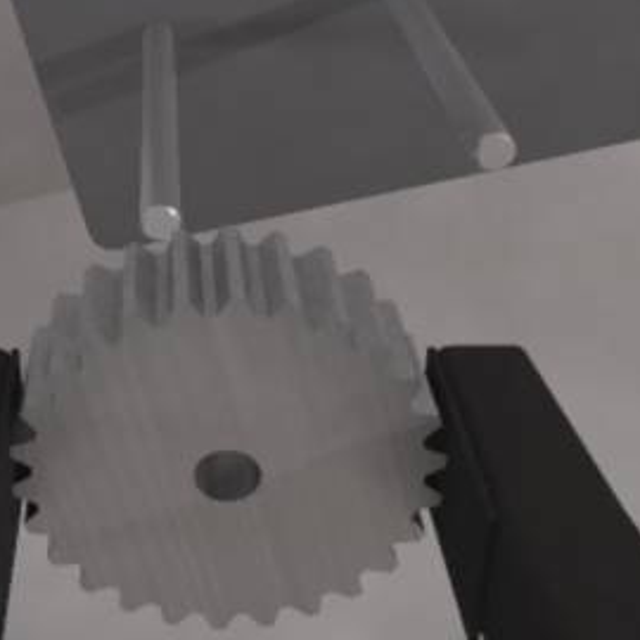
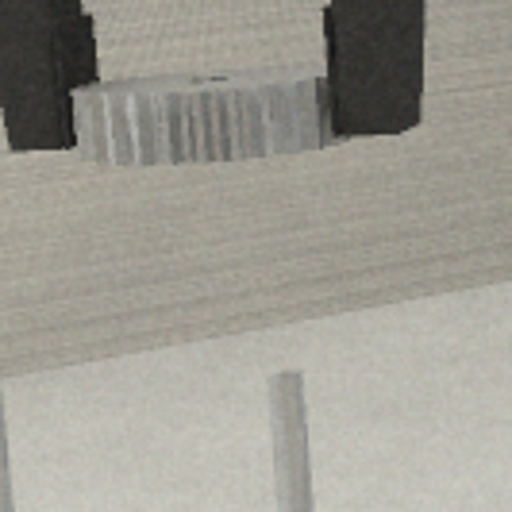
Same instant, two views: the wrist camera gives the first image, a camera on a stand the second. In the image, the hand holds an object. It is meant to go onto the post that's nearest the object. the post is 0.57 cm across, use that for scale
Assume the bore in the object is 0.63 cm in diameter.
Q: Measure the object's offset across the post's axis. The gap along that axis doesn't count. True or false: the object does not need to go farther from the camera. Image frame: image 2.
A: False

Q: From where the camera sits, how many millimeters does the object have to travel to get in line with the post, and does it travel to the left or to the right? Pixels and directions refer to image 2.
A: 7.2 mm, to the right

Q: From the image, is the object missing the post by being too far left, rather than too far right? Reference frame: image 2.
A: Yes

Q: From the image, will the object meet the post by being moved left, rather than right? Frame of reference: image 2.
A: No
